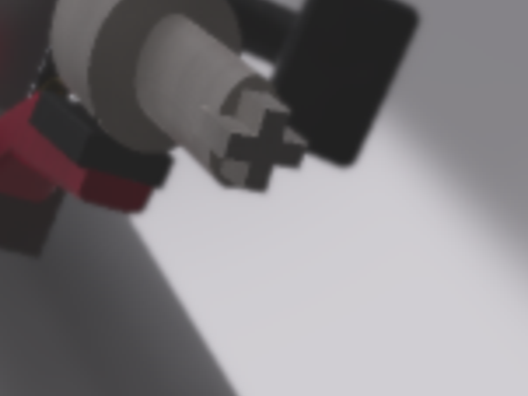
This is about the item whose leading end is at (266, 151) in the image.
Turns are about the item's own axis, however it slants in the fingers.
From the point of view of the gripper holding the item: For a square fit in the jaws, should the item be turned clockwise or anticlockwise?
anticlockwise

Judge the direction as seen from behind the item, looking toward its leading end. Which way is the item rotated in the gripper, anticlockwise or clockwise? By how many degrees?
clockwise, 10°
